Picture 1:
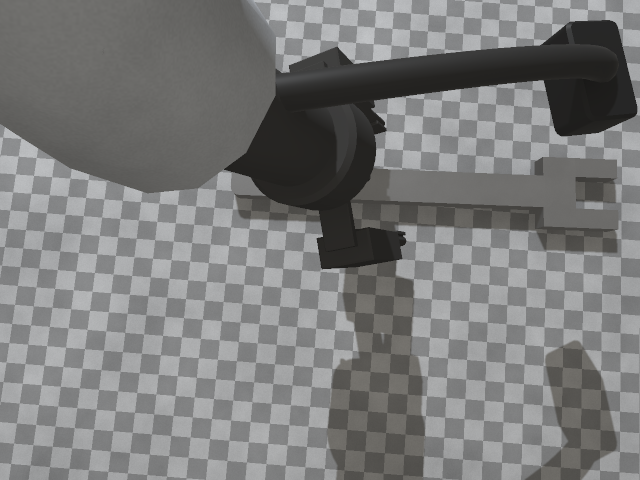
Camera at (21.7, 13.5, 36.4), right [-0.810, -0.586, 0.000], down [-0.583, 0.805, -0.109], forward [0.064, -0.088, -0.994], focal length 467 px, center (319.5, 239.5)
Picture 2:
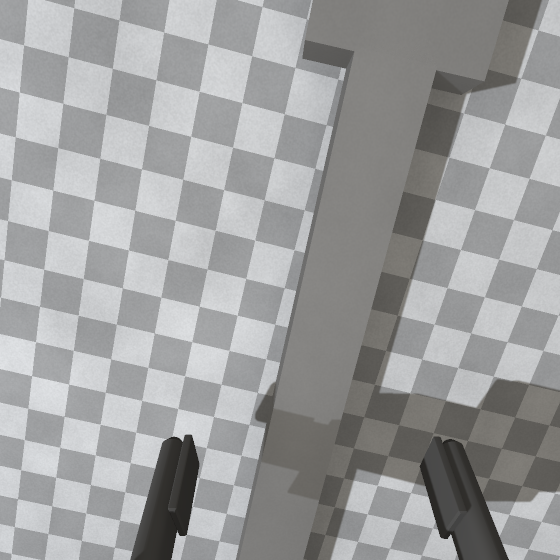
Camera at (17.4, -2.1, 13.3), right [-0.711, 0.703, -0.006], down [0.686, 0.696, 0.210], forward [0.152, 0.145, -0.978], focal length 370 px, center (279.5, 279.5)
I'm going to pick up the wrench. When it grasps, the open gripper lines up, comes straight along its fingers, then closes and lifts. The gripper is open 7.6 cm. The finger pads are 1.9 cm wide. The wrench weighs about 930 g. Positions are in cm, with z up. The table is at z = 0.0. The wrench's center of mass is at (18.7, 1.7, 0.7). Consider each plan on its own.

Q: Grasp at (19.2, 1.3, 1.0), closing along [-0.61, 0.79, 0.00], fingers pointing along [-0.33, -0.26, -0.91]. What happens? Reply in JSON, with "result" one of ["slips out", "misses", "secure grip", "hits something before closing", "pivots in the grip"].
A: {"result": "secure grip"}

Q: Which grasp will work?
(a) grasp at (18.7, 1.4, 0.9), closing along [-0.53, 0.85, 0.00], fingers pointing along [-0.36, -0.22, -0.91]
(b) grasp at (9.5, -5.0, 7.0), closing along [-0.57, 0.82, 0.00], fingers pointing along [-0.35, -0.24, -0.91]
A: (a)

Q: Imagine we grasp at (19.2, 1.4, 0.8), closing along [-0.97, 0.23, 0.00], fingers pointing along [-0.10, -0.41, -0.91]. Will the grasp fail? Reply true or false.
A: true
